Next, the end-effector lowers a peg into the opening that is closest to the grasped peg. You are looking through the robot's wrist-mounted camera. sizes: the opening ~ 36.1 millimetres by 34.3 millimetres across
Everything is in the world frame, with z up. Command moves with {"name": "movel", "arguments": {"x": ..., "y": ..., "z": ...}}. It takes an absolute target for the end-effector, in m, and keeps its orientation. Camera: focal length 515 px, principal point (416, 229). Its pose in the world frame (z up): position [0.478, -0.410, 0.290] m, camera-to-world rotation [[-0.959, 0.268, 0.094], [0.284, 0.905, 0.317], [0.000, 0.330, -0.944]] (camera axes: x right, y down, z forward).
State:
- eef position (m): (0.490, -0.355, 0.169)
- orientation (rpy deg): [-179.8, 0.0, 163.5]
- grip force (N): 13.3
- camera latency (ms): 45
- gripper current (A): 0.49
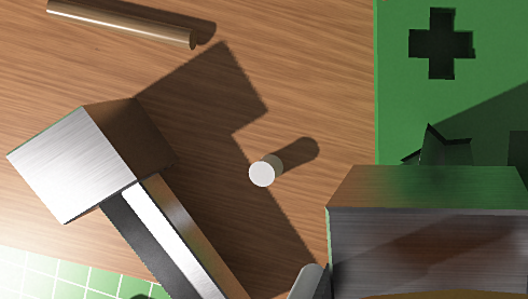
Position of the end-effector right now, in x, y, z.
(0.490, -0.355, 0.169)
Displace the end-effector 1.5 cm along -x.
{"name": "movel", "arguments": {"x": 0.475, "y": -0.355, "z": 0.169}}
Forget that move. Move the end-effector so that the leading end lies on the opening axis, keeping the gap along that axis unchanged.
{"name": "movel", "arguments": {"x": 0.489, "y": -0.357, "z": 0.169}}
